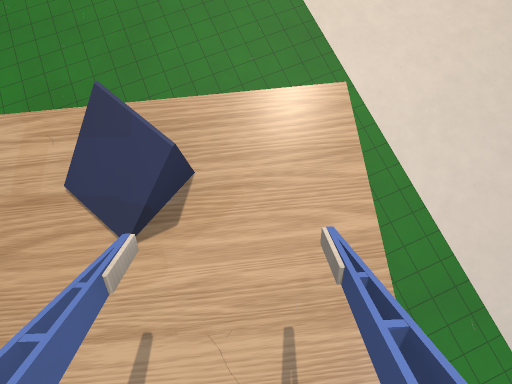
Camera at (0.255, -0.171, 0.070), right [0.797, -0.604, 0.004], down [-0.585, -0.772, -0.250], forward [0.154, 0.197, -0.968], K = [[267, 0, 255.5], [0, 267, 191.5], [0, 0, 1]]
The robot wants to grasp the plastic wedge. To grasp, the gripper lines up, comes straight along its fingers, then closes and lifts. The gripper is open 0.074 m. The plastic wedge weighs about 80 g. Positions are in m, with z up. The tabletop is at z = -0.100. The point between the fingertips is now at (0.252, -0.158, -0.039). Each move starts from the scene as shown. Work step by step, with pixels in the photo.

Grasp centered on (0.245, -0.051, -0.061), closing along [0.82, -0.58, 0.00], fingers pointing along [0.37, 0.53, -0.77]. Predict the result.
Open fingertips: (45, 97) and (178, 93)
Their height above the table: 0.039 m
Way in: clear.
The fingers overlap it by 0.012 m from their tips.
They meet a corner or a slope.
That's too steep for friction to hold.
Answer: It slips out of the fingers as they lift.

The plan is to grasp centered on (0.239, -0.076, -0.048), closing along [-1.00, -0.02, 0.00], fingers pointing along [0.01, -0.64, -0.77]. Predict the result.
Open fingertips: (42, 164) and (174, 80)
Their height above the table: 0.052 m
Way in: clear.
Between the pads: nothing. They close 0.006 m short of it.
Answer: The fingers miss it, and close on air.

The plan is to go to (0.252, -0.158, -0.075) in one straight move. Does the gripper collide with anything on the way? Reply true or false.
Path of the gripper's tip: (229, 238) to (235, 243)
Height above the table: 0.061 m to 0.025 m
Nothing is in the way.
Answer: false
